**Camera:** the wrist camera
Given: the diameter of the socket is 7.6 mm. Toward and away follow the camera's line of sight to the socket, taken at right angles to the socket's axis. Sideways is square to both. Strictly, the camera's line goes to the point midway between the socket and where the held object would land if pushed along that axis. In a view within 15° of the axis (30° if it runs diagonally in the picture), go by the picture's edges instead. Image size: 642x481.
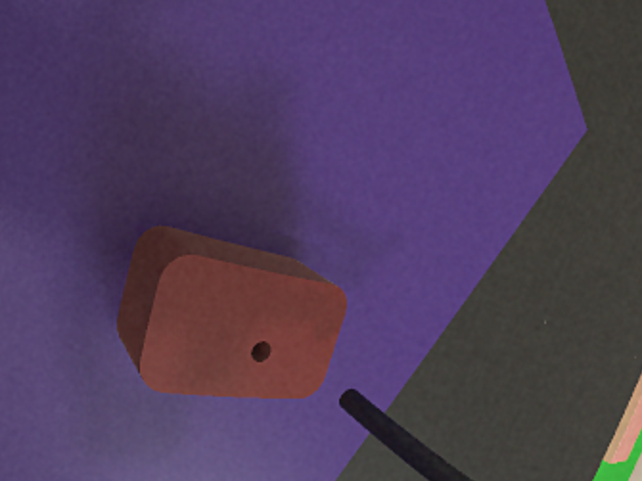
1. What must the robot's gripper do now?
Swing the gripped tube's tail end 2 degrees toward the top of the picture, pivoting on its tip. Move the gripped tube 0.71 cm toward the bottom of the picture and 0.98 cm toward the viewer. Then guide it straight in.
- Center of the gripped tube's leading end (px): (348, 398)
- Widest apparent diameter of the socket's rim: 22 px
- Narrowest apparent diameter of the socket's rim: 18 px
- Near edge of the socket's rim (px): (254, 345)
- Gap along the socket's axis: 3.31 cm
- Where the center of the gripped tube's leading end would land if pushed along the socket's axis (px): (291, 351)
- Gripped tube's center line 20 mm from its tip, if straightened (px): (392, 431)
